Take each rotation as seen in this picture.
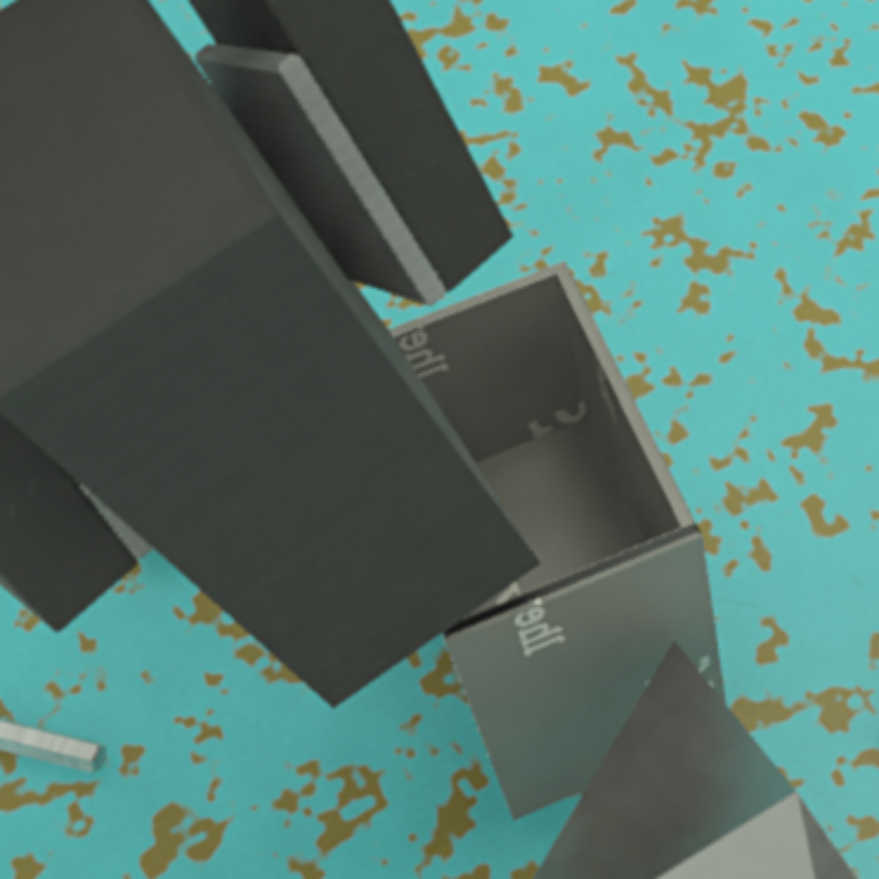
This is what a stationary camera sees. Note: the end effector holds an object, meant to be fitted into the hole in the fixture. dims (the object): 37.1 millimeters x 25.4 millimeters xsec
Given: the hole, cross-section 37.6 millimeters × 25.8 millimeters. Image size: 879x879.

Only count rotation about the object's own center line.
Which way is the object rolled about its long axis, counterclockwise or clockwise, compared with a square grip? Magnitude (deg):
Clockwise, 16 degrees

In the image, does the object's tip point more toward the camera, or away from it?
Away

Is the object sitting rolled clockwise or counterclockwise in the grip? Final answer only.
Clockwise
